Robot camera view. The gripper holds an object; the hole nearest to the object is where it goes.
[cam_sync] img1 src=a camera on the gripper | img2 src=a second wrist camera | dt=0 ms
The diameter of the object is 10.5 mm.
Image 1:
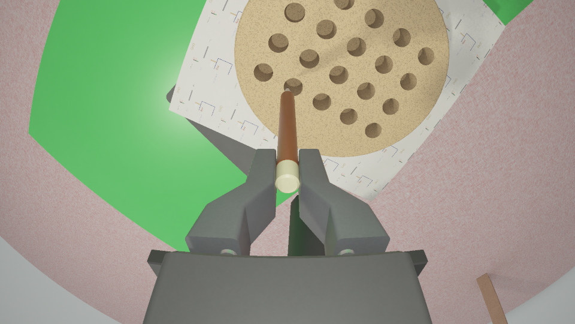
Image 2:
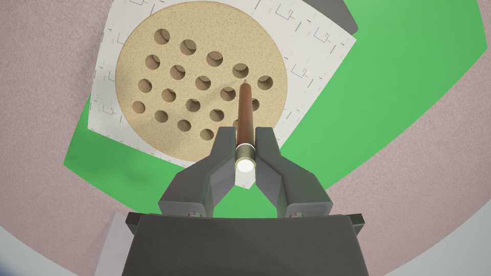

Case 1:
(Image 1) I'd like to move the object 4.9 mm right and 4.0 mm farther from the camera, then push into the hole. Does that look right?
No. Tilt the object's rear end 3 deg left, pivoting on its leading end. Then make that move, and slide it straight in.
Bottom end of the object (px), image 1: (287, 87)
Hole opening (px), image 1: (293, 87)
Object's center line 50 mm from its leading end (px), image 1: (287, 111)
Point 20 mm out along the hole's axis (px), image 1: (292, 94)
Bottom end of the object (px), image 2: (245, 79)
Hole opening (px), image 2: (240, 70)
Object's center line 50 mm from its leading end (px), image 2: (245, 101)
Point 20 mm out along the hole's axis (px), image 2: (241, 77)
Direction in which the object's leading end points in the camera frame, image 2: [0.00, -0.57, 0.82]

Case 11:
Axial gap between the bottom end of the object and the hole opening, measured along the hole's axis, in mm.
Can't tell exactly from this far: about 0 to 25 mm. A closer look would help.
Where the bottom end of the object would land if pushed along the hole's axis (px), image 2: (244, 74)
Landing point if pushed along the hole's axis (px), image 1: (288, 82)
